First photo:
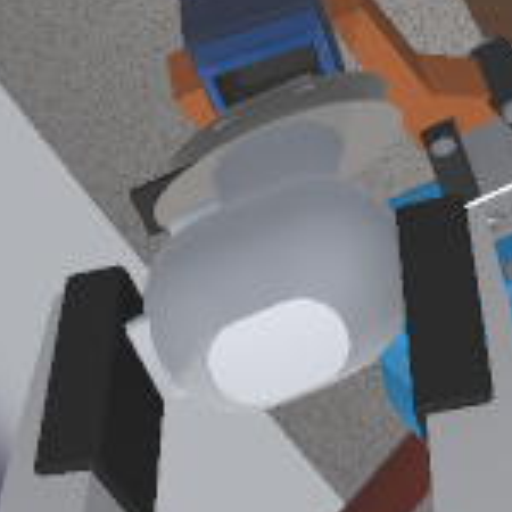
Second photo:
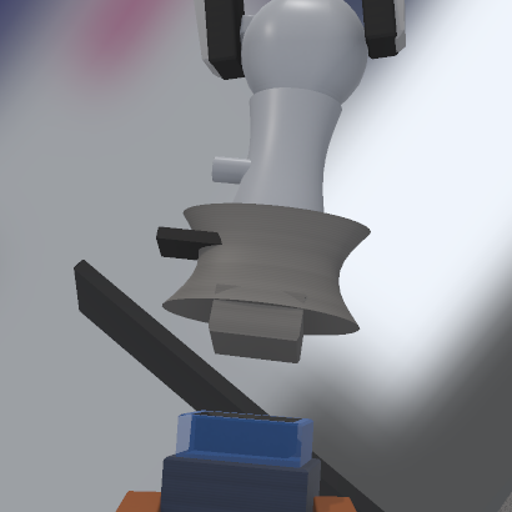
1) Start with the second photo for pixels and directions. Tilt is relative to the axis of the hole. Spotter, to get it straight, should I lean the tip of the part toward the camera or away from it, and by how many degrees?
Away from the camera, 23°
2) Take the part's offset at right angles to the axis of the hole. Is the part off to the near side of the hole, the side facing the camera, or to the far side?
far
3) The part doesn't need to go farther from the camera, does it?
No, it doesn't.
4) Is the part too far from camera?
Yes
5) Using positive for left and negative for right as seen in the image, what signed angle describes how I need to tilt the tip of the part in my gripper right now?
-5°
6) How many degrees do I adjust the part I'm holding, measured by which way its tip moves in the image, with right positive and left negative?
5°
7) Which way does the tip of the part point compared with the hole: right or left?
Left
